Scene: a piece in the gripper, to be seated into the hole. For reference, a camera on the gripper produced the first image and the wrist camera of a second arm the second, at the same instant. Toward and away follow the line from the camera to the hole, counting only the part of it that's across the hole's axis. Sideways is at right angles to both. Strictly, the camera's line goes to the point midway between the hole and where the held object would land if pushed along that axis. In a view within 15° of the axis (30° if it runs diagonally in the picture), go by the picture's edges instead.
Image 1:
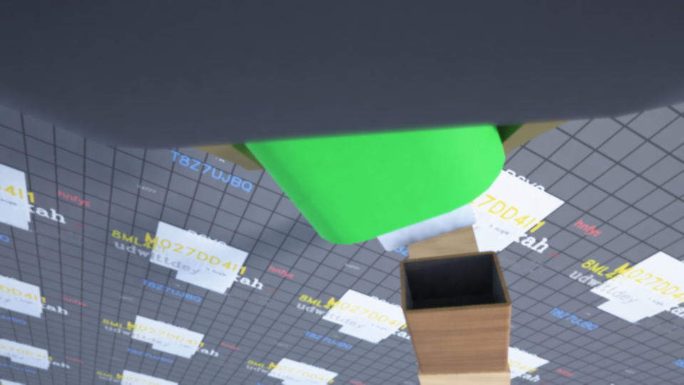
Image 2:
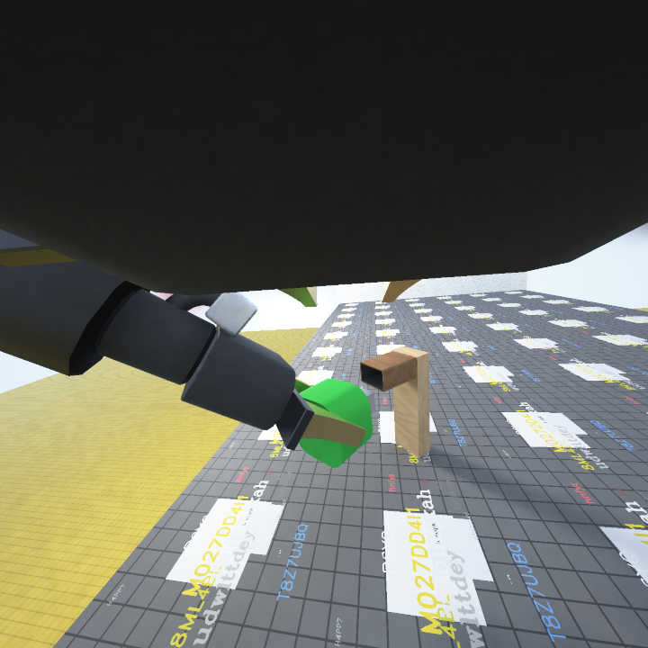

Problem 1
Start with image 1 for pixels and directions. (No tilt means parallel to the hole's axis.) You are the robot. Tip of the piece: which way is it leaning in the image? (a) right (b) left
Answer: a

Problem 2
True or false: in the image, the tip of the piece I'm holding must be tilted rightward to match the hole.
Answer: False

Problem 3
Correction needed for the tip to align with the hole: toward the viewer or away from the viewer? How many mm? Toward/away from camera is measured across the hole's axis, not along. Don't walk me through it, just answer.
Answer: 14 mm toward

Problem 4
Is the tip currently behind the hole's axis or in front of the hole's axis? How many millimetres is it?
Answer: 14 mm behind

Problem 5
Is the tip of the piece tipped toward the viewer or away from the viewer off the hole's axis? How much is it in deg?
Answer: 1° toward

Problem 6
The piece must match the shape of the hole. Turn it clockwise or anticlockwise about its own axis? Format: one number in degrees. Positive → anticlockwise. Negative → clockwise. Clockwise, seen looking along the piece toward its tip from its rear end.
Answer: -2

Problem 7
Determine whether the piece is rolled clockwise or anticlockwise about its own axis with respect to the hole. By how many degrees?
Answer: 2° anticlockwise

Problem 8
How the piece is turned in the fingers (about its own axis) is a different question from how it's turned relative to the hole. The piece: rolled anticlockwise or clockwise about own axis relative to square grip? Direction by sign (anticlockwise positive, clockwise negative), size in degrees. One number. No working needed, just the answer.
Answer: 0
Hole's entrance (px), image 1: [450, 281]
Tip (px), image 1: [427, 219]
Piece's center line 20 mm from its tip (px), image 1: [405, 178]
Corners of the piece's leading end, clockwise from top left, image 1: [387, 215], [463, 188], [475, 224], [389, 251]
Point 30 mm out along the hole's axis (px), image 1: [443, 221]
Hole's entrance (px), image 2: [371, 376]
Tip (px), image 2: [362, 396]
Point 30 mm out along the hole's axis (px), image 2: [347, 385]
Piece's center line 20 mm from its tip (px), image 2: [349, 405]
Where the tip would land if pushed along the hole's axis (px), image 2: [375, 391]
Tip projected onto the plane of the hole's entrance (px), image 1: [432, 250]

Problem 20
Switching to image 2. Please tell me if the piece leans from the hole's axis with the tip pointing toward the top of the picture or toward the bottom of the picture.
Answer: Up

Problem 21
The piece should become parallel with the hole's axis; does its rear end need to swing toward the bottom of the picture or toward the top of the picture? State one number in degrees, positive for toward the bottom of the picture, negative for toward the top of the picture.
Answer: -8
